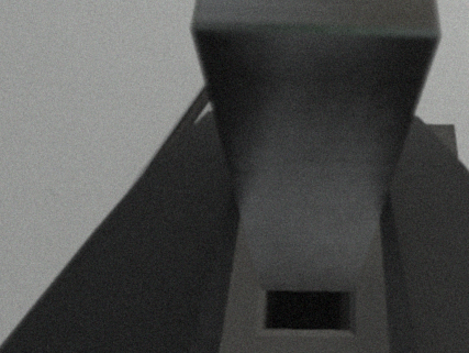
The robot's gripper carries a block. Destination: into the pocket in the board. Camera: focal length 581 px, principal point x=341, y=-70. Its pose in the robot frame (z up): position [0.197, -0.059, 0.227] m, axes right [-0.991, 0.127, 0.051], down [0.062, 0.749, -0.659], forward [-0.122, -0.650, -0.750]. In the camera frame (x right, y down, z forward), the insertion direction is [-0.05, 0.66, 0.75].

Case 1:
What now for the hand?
It's lined up and straight, so push it straight in.
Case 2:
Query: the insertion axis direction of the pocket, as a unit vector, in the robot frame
[0.00, 0.00, -1.00]
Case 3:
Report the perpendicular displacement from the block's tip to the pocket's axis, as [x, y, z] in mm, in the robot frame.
[0.0, -0.4, 0.0]
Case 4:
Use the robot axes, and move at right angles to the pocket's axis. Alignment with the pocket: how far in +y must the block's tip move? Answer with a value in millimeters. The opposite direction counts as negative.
-0.4
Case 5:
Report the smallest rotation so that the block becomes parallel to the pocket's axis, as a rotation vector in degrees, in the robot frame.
[0, 0, 0]
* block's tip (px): x=309, y=240
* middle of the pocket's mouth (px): x=307, y=278
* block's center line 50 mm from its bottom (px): x=313, y=132
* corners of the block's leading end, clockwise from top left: x=269, y=193, x=353, y=194, x=353, y=291, x=261, y=290
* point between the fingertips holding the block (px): x=313, y=122
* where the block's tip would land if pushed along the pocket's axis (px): x=308, y=280
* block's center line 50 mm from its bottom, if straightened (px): x=313, y=132
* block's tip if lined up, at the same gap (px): x=309, y=237
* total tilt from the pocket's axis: 0°
